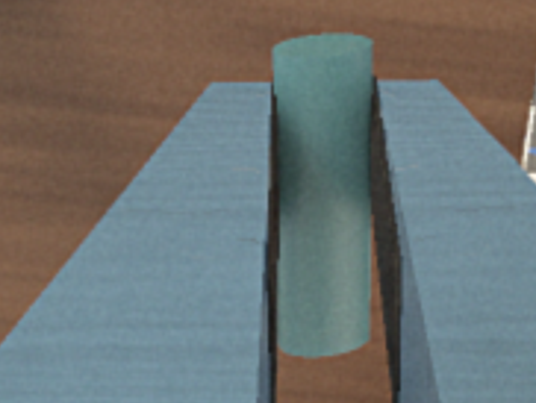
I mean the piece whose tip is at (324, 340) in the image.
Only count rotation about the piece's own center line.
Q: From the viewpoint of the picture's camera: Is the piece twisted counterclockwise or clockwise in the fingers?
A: Counterclockwise
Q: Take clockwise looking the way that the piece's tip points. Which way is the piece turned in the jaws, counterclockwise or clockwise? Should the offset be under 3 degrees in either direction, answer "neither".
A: Counterclockwise
